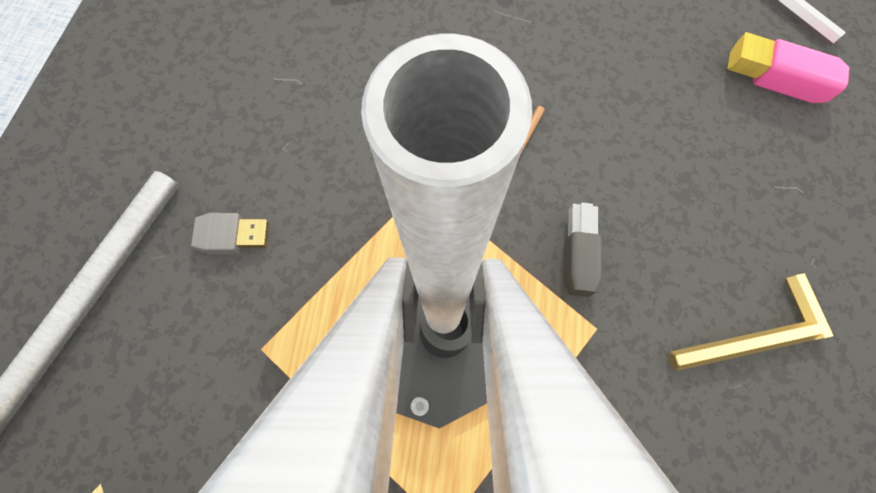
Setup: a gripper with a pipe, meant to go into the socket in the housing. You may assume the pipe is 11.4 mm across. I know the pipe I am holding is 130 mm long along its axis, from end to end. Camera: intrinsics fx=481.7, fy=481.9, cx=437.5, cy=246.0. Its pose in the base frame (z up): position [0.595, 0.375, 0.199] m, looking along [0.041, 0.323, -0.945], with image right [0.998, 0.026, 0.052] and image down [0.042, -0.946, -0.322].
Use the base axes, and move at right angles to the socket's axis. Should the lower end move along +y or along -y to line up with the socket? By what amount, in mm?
+y, 0.4 mm
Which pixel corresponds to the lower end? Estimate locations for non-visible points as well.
[443, 315]
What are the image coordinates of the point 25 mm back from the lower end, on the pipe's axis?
[443, 306]
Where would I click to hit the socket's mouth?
[449, 321]
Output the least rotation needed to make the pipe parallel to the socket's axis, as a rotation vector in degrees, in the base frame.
[-5, 3, 0]
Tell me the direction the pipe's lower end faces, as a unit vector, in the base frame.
[0.06, 0.08, -0.99]
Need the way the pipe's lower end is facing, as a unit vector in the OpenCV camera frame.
[0.01, 0.25, 0.97]
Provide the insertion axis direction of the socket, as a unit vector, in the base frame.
[0.00, 0.00, -1.00]
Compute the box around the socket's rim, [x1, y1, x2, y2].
[430, 302, 468, 340]
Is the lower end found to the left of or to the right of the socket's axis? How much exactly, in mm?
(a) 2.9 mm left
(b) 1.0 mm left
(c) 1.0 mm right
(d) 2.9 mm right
a
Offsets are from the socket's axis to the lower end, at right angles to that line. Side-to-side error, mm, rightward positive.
-2.9 mm
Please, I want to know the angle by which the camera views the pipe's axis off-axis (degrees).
6°
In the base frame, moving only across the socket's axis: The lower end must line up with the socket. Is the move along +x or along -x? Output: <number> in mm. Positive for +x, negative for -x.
2.9
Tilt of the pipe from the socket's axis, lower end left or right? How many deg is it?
Right, 4°
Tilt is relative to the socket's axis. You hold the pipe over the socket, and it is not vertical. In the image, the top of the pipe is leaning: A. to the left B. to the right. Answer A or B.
A
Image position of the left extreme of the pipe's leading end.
[426, 315]
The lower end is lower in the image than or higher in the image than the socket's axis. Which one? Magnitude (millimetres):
Lower, 0.3 mm
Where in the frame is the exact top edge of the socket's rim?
[449, 302]
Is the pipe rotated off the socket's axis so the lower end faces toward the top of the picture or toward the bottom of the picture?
Up
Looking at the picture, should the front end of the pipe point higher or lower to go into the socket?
lower
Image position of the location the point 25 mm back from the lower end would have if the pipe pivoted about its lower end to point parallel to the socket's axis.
[449, 299]
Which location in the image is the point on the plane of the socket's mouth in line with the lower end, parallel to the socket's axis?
[441, 322]
